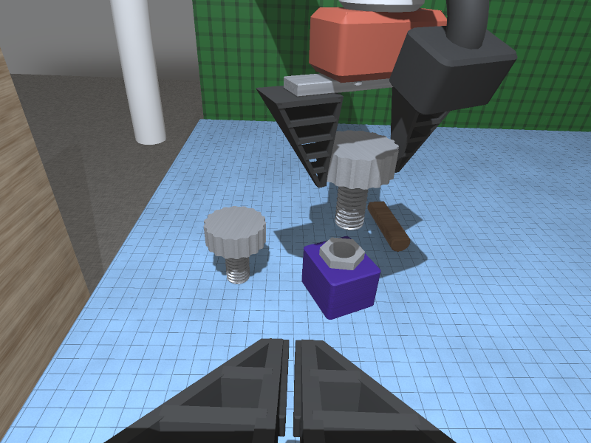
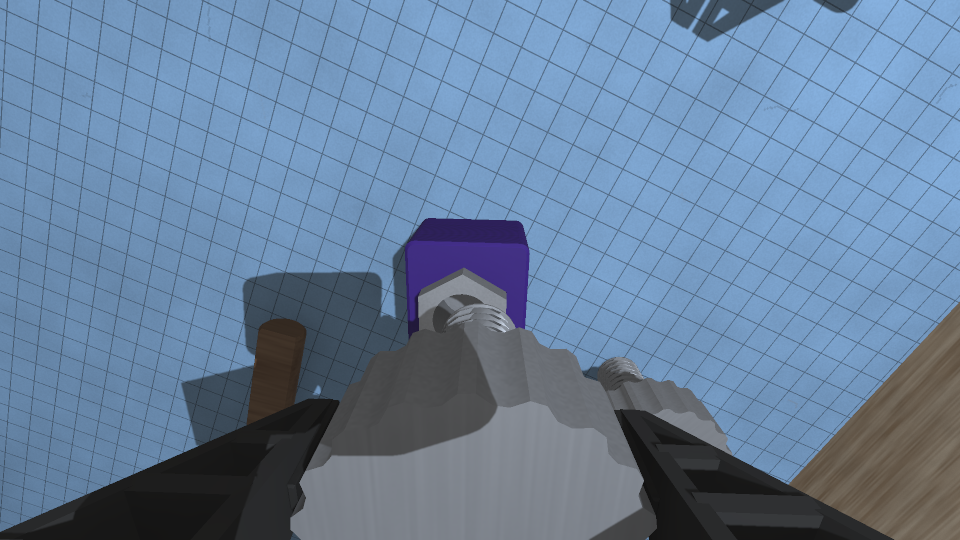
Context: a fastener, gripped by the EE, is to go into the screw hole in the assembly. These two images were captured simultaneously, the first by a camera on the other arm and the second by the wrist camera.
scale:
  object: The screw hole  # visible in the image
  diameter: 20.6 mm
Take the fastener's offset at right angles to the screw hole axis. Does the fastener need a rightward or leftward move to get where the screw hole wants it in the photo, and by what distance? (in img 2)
Leftward, 5.6 mm
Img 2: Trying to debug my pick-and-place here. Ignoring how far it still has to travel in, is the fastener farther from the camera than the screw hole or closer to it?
Closer
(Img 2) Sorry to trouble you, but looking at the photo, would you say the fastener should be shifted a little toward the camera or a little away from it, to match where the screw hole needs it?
away
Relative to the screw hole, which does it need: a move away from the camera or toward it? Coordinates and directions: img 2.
away
